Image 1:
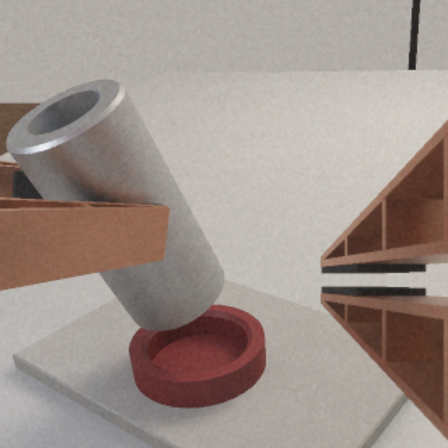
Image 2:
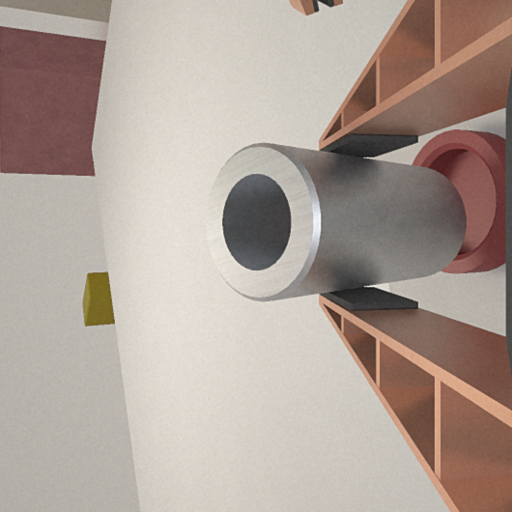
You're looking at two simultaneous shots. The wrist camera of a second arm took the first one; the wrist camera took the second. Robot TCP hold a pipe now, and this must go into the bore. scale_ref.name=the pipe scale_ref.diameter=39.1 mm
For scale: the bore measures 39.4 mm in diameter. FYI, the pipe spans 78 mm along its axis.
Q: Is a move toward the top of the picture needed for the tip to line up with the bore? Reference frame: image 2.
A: yes

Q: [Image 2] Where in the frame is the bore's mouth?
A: [449, 201]

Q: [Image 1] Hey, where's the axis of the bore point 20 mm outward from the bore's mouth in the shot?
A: [191, 295]

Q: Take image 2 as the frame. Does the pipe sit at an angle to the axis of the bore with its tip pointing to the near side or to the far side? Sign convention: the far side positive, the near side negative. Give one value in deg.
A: 21

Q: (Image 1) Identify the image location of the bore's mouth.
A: [197, 339]

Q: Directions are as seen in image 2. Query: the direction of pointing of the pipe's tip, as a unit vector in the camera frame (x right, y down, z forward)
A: [0.67, 0.00, 0.74]

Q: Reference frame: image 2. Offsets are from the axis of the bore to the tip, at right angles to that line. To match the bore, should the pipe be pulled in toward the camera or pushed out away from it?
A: Pushed out

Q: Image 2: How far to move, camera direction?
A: 2.0 mm away from the camera.

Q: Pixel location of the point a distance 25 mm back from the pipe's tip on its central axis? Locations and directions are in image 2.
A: [373, 222]

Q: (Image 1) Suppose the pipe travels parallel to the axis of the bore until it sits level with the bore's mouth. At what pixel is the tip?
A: [183, 333]

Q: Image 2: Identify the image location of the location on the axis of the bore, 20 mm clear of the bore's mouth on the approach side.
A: [406, 201]

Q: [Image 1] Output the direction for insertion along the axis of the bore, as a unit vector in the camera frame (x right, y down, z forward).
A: [0.04, 0.88, 0.48]

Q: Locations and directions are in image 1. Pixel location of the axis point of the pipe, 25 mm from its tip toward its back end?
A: [147, 244]

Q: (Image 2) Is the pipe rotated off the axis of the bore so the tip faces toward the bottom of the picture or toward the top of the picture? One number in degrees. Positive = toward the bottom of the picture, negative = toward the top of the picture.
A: 1

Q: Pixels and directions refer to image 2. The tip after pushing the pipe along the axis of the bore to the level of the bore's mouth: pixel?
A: [453, 222]

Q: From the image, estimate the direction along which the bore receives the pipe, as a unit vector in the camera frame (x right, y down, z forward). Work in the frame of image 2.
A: [0.90, 0.00, 0.45]

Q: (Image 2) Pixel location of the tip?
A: [412, 222]

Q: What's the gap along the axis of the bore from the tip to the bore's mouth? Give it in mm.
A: 19.0 mm

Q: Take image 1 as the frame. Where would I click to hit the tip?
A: [177, 291]
